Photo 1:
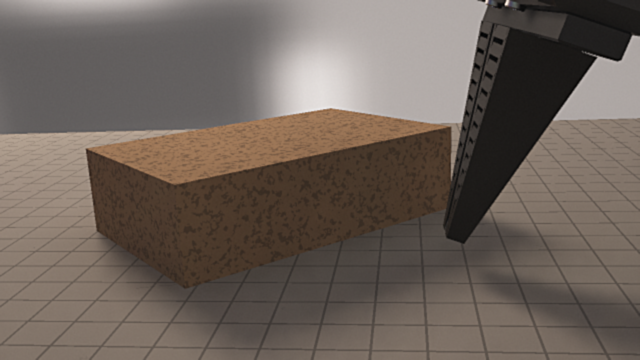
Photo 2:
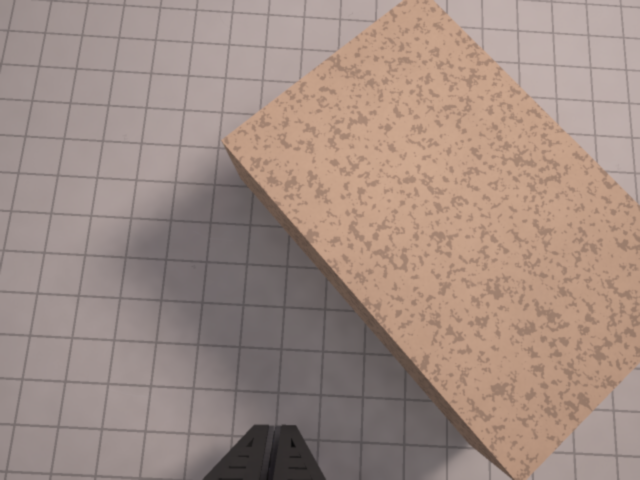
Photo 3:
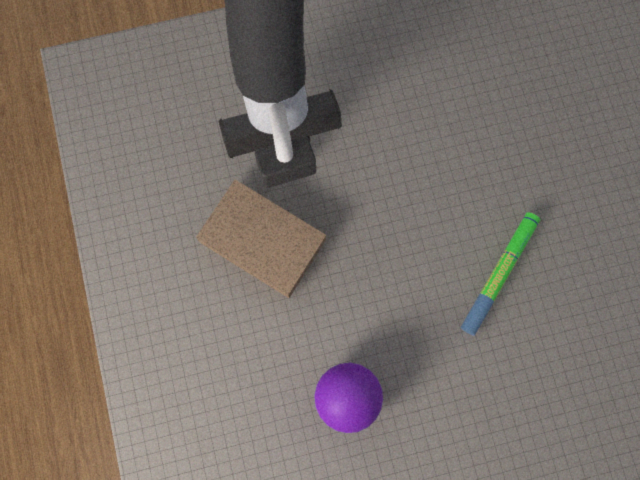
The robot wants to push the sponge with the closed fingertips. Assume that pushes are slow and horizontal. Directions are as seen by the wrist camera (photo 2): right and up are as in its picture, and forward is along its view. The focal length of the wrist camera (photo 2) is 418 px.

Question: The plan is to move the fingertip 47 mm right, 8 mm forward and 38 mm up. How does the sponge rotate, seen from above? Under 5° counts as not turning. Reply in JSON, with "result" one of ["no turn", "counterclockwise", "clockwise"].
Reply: {"result": "counterclockwise"}

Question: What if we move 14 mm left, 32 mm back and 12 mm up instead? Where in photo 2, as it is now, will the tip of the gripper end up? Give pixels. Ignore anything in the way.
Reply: [187, 448]

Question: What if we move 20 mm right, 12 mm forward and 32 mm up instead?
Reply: [346, 311]

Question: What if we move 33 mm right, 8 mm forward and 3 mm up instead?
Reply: [389, 411]

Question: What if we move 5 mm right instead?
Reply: [293, 433]
